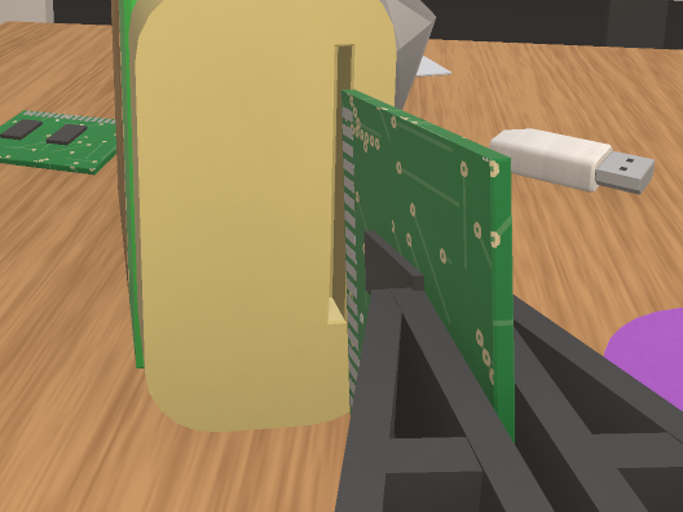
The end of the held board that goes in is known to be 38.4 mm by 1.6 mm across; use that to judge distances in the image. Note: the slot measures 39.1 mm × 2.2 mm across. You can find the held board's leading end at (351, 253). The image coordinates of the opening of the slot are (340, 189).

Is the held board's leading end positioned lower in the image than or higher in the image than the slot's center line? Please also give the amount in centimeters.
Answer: lower, 0.18 cm
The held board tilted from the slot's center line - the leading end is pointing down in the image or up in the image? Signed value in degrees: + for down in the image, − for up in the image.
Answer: 9
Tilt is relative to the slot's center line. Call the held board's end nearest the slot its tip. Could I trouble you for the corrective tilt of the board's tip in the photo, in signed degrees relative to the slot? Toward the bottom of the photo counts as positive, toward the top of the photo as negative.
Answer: -9°
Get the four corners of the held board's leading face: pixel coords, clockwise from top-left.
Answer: (340, 90), (354, 89), (362, 411), (349, 412)
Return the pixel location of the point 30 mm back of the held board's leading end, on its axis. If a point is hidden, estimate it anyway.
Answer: (471, 380)
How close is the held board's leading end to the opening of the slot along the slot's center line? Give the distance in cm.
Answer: 1.34 cm
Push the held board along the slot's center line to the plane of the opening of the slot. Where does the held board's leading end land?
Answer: (319, 203)
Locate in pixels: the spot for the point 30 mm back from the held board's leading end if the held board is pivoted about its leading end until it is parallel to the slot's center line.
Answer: (469, 435)
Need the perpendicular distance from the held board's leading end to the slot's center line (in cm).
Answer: 0.33 cm
